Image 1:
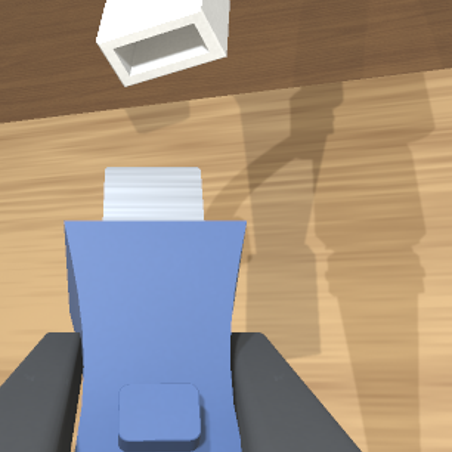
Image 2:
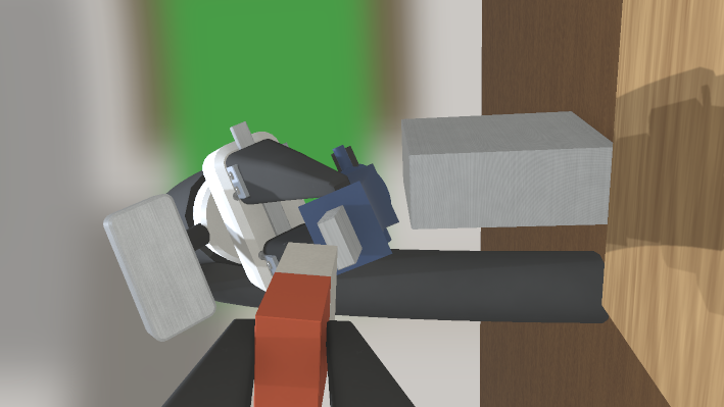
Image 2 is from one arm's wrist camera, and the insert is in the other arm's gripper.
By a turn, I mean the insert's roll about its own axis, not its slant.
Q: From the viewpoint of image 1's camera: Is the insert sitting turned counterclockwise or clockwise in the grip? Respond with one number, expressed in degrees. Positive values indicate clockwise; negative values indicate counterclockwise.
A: 1
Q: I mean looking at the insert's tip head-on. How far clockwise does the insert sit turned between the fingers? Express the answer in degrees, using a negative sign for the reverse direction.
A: -1
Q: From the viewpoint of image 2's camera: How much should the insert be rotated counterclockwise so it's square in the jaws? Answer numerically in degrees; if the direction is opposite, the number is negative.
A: -1
